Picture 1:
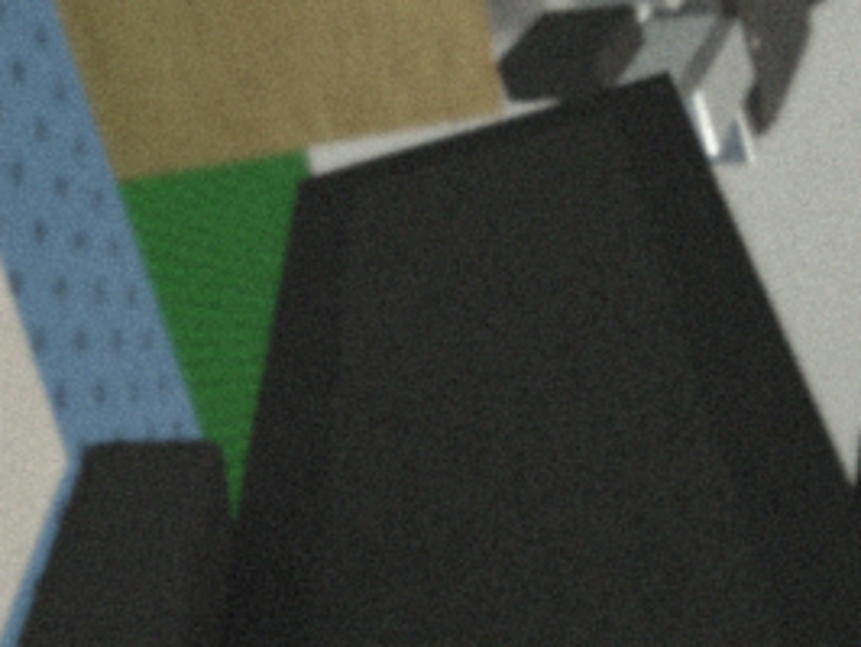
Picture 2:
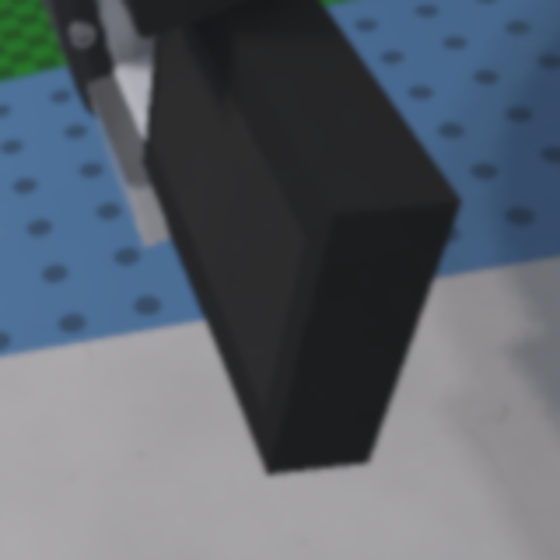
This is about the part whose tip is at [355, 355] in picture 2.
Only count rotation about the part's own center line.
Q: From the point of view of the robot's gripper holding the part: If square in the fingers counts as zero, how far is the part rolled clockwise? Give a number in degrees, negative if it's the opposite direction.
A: -17
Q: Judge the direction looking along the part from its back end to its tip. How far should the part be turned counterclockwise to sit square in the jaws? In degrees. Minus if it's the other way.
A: -17
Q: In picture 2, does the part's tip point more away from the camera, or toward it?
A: Toward
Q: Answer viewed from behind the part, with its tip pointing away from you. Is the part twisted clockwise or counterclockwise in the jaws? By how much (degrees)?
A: Counterclockwise, 17°
